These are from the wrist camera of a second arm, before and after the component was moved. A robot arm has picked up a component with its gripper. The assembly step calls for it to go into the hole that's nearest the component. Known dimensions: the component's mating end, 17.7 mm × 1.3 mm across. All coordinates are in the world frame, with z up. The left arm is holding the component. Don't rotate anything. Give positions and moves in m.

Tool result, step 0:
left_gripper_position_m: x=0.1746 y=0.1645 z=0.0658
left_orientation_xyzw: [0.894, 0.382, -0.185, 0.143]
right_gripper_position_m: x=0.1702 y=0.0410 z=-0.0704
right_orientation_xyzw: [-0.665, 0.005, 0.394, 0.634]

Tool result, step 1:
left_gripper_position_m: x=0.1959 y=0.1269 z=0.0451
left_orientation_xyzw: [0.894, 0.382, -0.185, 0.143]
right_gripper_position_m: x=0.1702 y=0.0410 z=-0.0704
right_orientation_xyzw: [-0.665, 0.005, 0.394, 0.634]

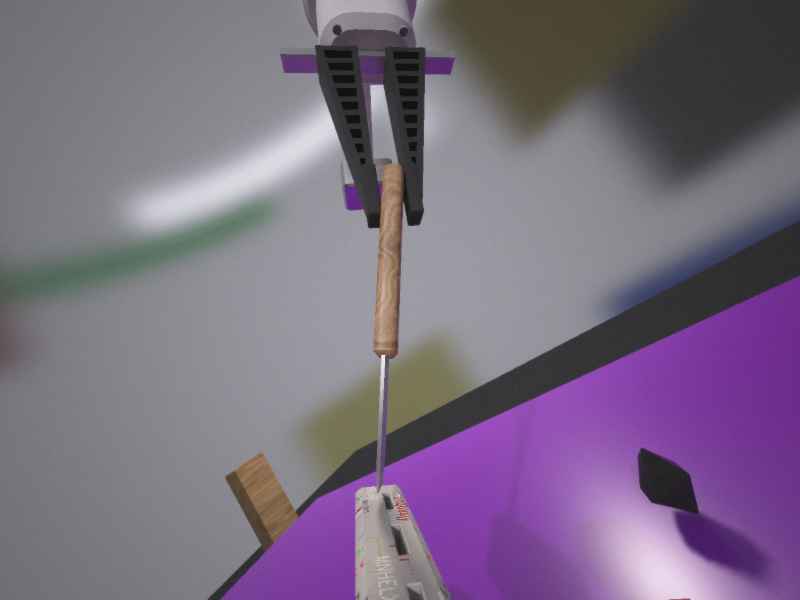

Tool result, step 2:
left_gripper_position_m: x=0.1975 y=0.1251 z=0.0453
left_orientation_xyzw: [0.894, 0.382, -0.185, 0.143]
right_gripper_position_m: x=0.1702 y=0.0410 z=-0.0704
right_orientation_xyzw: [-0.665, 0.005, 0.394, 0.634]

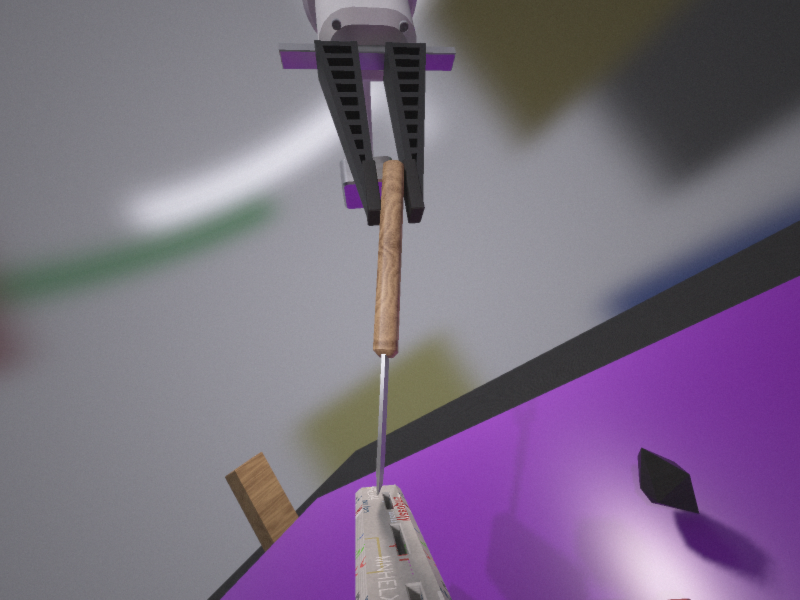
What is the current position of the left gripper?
x=0.1975 y=0.1251 z=0.0453
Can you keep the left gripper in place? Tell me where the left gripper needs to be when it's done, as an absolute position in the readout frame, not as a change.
x=0.1975 y=0.1251 z=0.0453
